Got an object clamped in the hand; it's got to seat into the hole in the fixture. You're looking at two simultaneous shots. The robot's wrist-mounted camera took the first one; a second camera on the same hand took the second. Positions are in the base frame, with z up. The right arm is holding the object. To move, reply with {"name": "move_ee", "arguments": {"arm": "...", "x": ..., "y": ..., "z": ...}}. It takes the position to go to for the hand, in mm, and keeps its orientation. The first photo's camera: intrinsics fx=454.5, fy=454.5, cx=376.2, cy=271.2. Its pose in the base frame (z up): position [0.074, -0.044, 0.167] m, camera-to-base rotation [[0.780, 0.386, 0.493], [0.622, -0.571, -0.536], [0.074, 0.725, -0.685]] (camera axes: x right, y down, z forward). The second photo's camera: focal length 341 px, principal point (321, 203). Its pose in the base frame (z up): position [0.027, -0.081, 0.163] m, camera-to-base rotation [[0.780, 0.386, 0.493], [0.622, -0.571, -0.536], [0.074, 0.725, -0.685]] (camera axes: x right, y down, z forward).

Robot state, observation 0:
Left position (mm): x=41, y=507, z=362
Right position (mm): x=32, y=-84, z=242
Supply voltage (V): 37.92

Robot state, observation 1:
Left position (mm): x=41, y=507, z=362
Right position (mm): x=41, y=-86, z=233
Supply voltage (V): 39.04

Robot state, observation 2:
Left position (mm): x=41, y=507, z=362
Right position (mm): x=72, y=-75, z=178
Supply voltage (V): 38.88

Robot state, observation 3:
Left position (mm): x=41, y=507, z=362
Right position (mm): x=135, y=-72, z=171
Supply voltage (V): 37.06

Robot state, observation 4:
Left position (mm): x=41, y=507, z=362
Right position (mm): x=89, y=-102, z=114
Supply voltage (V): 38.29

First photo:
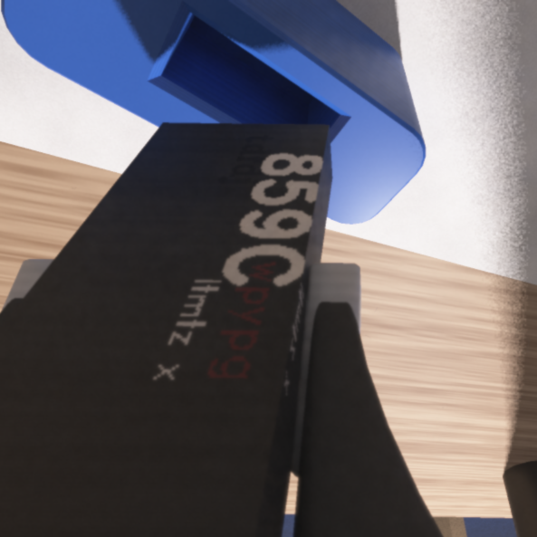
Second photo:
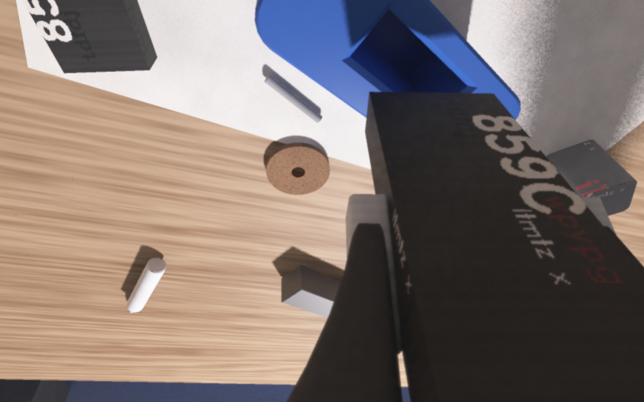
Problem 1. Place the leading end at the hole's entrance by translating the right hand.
{"name": "move_ee", "arguments": {"arm": "right", "x": 86, "y": -99, "z": 97}}
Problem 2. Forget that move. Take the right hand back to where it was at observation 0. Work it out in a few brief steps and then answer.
Now at x=89, y=-102, z=114
Move by x=-57, y=18, z=128
x: 89 - 57 = 32
y: -102 + 18 = -84
z: 114 + 128 = 242
Final answer: {"name": "move_ee", "arguments": {"arm": "right", "x": 32, "y": -84, "z": 242}}
